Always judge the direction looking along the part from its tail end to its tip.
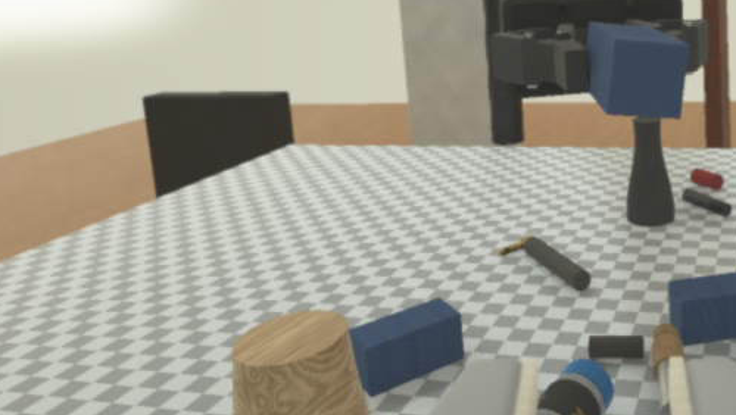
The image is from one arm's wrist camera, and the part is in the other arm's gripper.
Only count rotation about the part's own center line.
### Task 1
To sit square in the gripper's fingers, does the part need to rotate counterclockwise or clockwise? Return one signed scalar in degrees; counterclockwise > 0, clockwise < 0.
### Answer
-9
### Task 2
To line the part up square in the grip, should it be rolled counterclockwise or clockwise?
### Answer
Clockwise
